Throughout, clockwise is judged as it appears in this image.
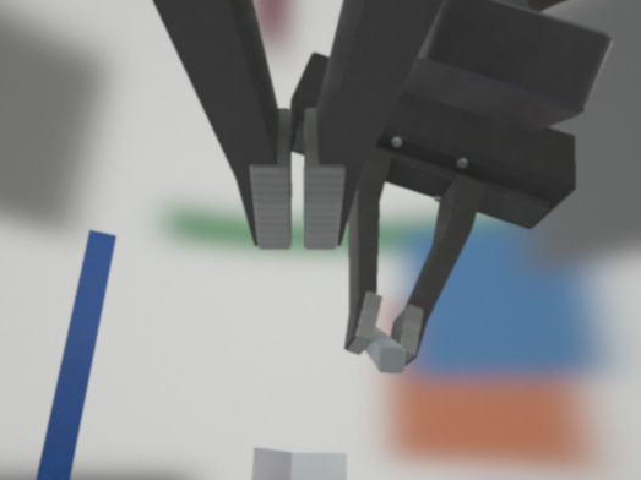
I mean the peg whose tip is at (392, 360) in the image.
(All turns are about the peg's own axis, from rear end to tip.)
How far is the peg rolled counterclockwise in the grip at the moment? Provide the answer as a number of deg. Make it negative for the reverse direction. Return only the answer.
+16
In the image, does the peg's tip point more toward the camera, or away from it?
Toward
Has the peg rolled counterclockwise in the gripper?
Yes
